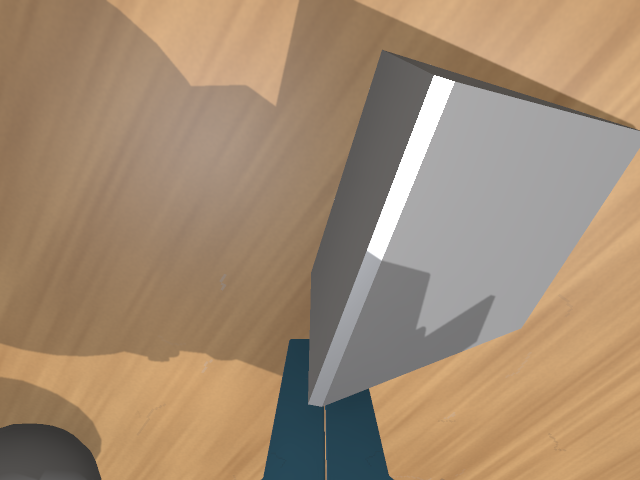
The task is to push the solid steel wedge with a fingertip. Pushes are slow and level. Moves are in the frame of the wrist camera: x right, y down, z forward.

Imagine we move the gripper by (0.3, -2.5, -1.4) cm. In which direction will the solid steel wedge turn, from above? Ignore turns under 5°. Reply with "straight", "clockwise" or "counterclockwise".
clockwise

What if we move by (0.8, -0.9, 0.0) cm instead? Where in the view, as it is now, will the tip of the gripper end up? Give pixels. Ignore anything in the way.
(362, 340)
